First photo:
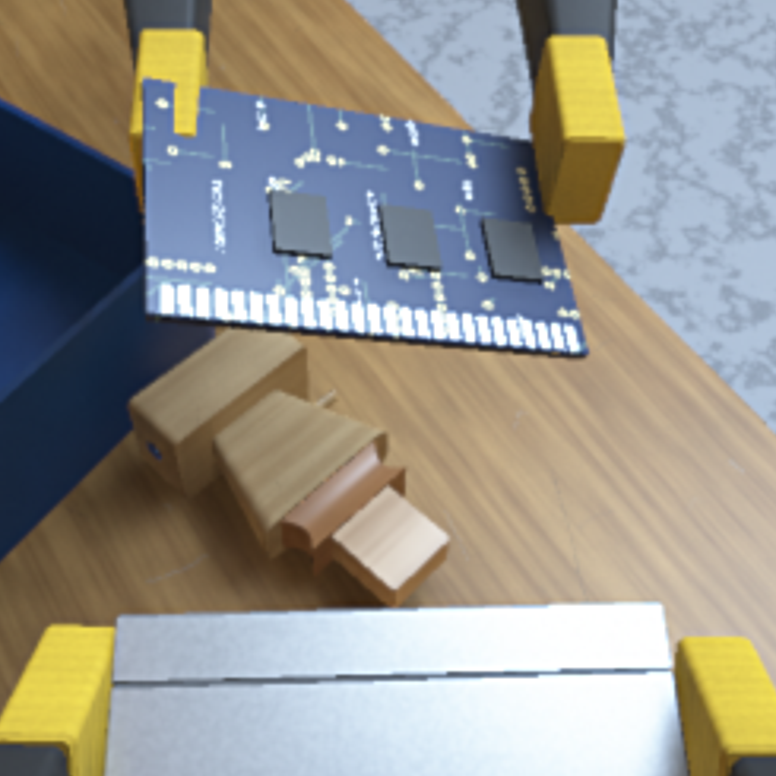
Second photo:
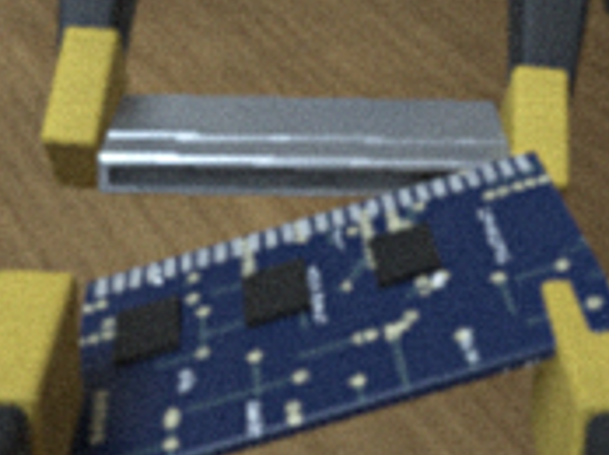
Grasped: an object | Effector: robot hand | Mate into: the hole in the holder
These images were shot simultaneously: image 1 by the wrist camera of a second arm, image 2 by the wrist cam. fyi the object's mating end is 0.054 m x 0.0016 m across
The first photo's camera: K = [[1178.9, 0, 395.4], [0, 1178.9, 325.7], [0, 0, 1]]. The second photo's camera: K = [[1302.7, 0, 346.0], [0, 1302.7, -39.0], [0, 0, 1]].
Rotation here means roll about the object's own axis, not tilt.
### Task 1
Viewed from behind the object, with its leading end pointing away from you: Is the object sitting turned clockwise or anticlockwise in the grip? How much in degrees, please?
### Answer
anticlockwise, 17°

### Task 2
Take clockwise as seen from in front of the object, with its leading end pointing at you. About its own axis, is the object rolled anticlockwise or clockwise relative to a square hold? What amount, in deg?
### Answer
clockwise, 17°

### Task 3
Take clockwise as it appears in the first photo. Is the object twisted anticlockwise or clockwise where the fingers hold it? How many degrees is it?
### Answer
clockwise, 17°

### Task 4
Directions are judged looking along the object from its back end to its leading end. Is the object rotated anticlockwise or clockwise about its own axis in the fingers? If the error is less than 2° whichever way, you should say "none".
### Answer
anticlockwise
